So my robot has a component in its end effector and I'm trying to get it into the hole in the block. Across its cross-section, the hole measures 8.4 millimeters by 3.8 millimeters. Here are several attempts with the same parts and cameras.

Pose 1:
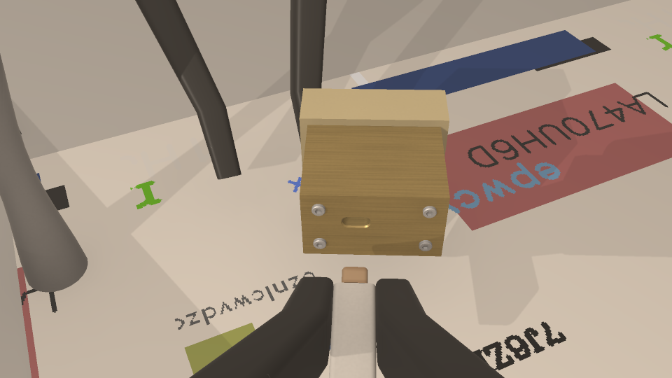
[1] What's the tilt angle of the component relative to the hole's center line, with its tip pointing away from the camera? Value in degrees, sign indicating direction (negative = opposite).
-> 0
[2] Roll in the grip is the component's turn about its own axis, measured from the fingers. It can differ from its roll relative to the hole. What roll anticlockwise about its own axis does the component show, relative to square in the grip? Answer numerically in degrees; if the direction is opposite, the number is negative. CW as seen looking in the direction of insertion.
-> 0
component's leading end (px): [355, 269]
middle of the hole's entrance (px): [356, 222]
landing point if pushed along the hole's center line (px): [356, 222]
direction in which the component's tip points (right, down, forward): [0.04, -0.68, 0.73]

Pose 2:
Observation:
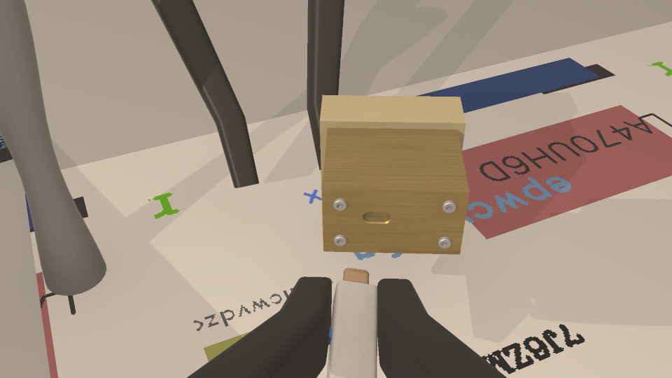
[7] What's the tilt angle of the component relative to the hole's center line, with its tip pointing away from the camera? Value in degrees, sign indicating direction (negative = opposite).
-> 0
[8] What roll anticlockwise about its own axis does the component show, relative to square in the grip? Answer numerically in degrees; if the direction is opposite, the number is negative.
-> -9
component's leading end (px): [356, 272]
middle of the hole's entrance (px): [376, 218]
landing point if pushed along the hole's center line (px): [357, 220]
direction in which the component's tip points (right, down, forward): [0.06, -0.62, 0.78]

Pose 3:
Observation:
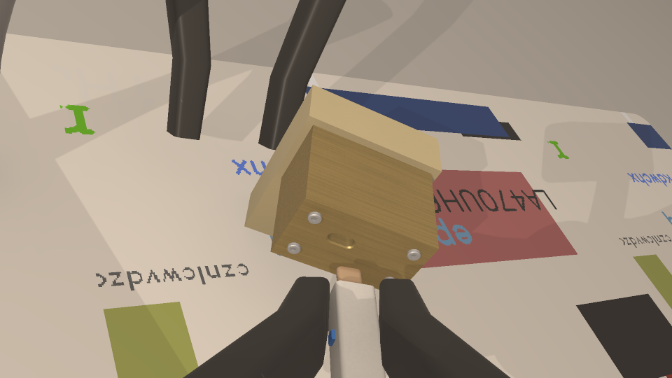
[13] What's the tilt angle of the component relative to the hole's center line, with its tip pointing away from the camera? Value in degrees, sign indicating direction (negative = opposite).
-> 2
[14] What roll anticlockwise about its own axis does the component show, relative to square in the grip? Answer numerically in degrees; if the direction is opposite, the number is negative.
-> -18
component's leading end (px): [348, 270]
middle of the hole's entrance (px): [341, 240]
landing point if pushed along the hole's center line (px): [349, 239]
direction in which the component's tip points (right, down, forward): [-0.05, -0.66, 0.75]
